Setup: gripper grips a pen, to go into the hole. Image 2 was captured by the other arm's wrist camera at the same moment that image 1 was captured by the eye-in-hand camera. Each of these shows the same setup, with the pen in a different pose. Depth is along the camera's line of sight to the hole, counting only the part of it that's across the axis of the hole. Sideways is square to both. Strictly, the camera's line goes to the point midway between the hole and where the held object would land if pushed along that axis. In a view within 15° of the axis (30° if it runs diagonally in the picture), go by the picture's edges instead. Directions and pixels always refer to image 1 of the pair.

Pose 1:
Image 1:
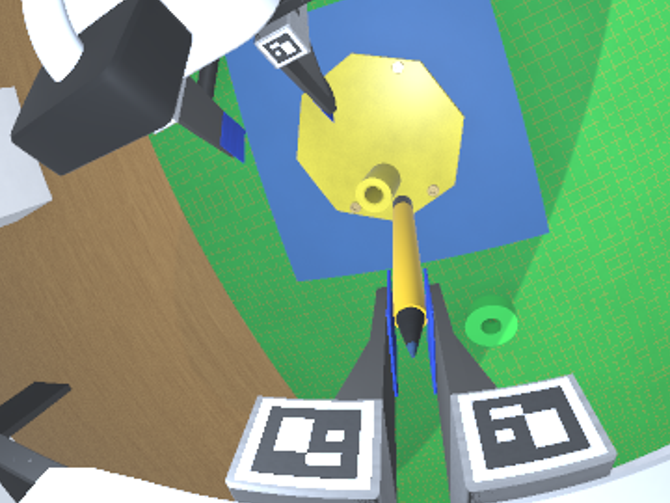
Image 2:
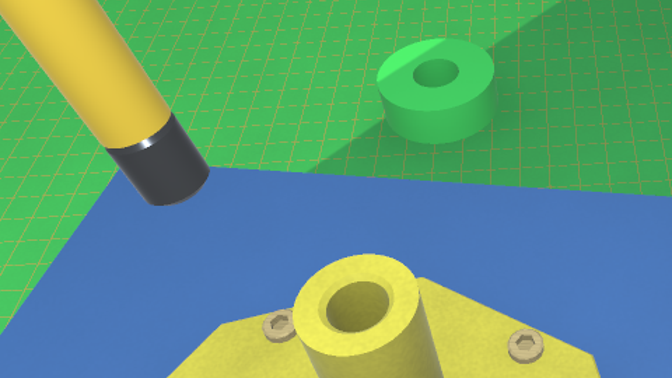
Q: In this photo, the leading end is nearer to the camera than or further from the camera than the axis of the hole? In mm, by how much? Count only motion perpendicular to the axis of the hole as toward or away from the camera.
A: nearer, 12 mm
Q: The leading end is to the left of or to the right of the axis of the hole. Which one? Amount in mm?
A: right, 13 mm
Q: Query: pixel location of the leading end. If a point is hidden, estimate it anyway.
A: (402, 203)

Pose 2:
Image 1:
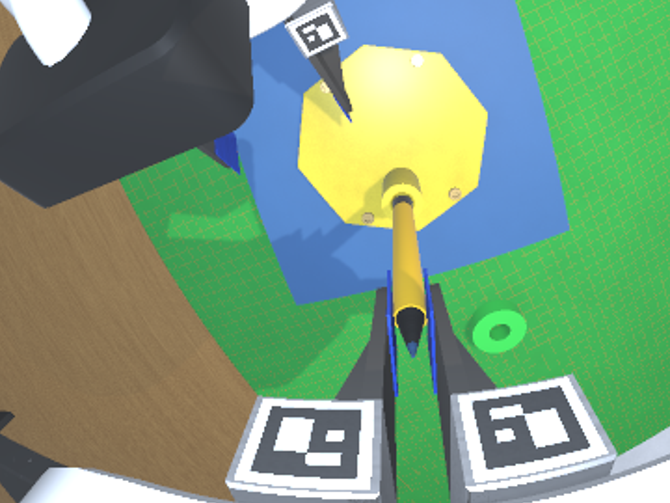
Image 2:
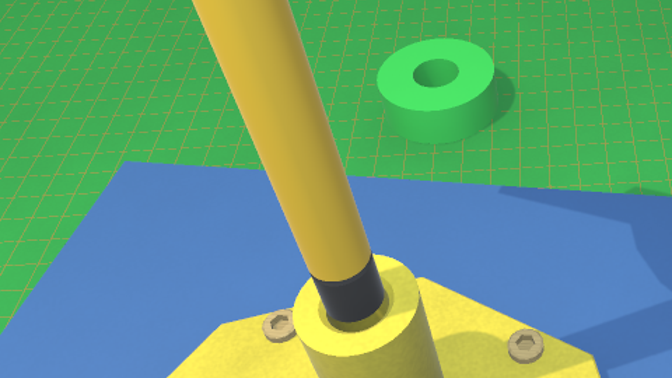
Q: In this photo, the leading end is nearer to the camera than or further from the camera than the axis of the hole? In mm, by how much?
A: 0 mm
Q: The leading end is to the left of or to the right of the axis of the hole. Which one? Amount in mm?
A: 0 mm
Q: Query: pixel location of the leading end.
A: (402, 203)

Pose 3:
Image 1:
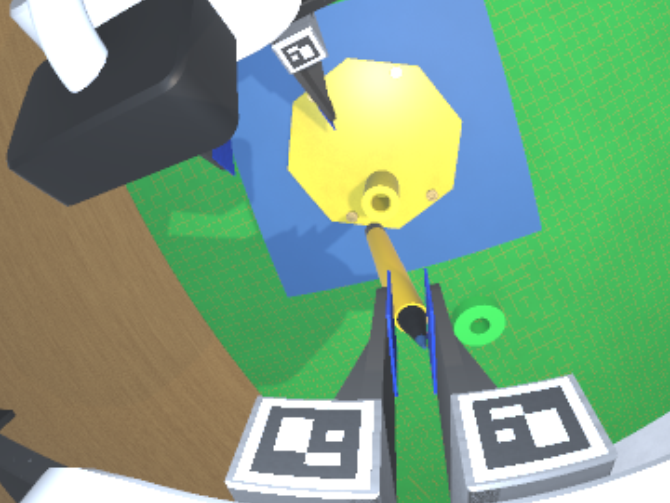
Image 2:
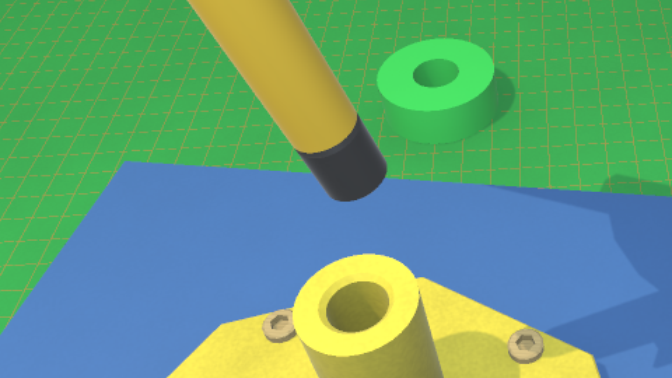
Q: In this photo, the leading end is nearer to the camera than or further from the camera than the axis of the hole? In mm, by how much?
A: further, 6 mm
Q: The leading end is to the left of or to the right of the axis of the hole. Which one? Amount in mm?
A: left, 2 mm
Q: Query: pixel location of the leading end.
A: (374, 231)

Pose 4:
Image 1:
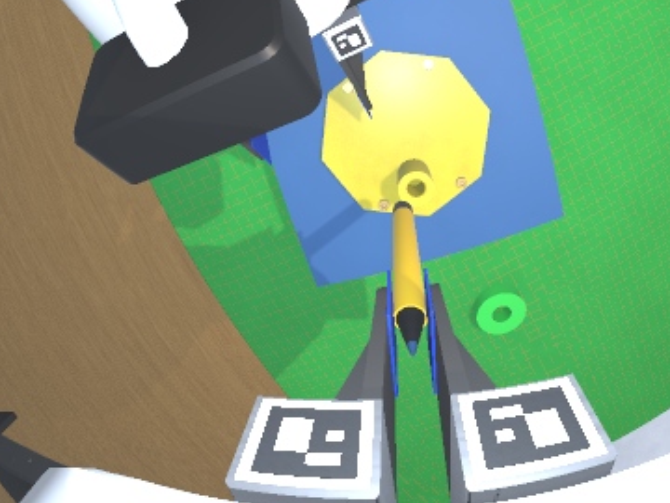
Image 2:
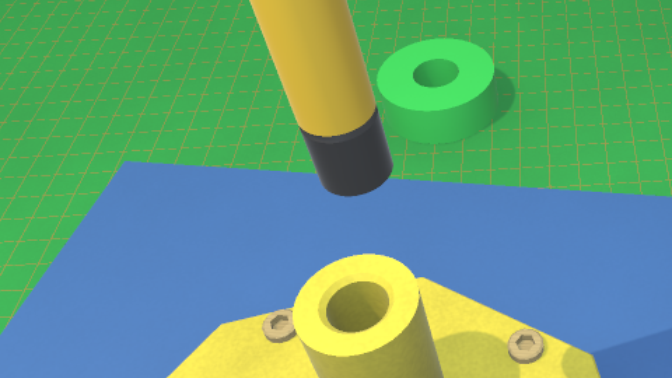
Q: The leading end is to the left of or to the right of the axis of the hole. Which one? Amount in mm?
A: left, 7 mm
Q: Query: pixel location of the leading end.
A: (402, 209)

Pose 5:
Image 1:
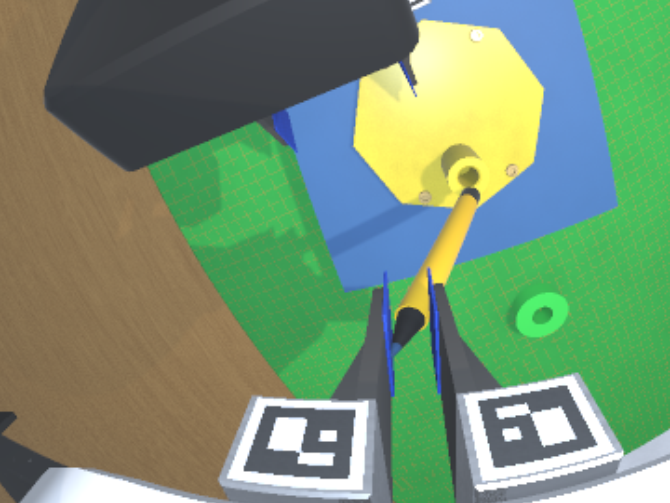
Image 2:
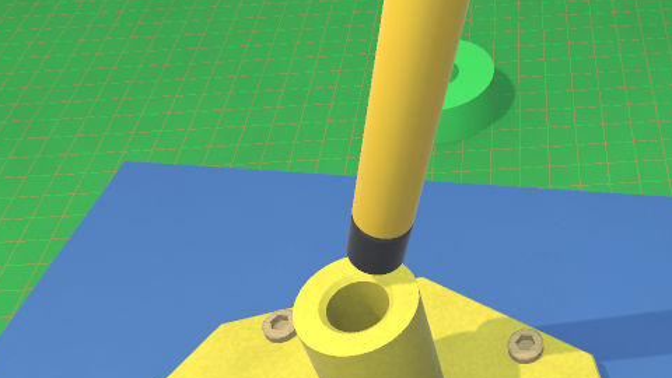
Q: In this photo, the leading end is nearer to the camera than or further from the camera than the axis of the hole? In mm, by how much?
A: further, 6 mm
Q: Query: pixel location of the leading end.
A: (470, 195)

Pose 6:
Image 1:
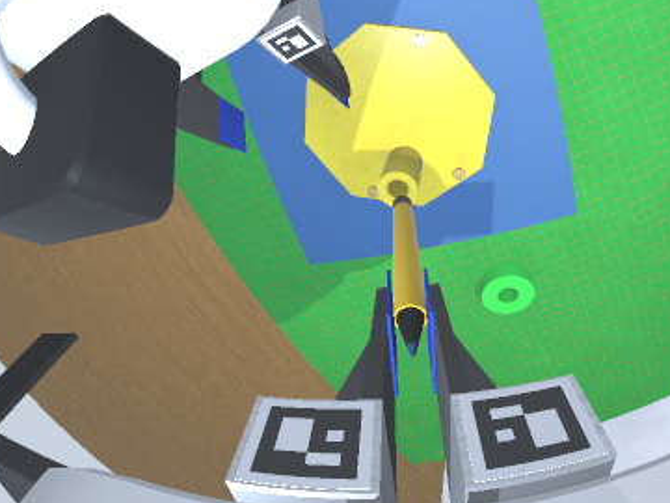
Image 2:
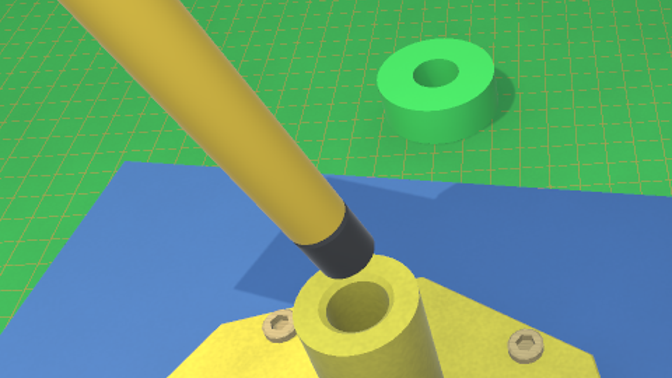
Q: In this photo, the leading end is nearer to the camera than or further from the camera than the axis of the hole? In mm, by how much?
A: further, 3 mm
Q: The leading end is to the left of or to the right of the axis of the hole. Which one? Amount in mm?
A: right, 3 mm
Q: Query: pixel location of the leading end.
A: (402, 203)
